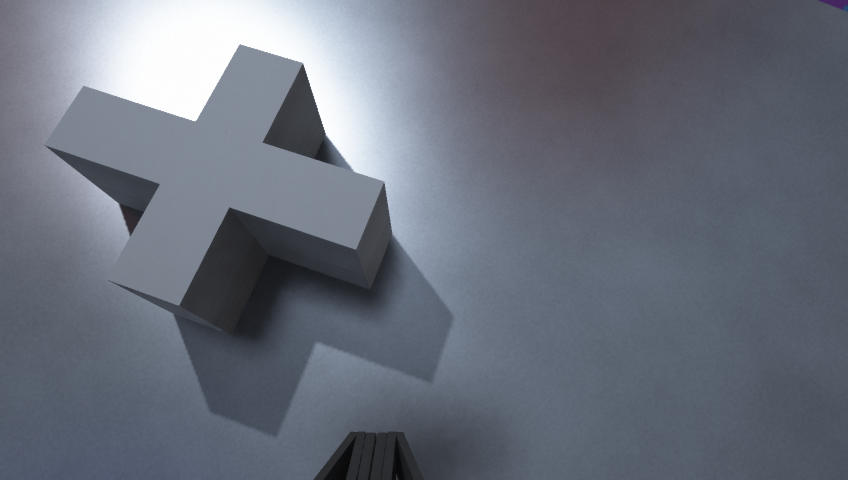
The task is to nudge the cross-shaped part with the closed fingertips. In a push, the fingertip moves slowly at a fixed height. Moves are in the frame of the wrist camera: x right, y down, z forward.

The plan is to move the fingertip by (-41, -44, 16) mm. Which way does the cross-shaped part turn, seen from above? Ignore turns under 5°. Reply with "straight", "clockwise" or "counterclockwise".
clockwise

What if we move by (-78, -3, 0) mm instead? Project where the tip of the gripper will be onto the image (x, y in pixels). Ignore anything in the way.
(7, 435)
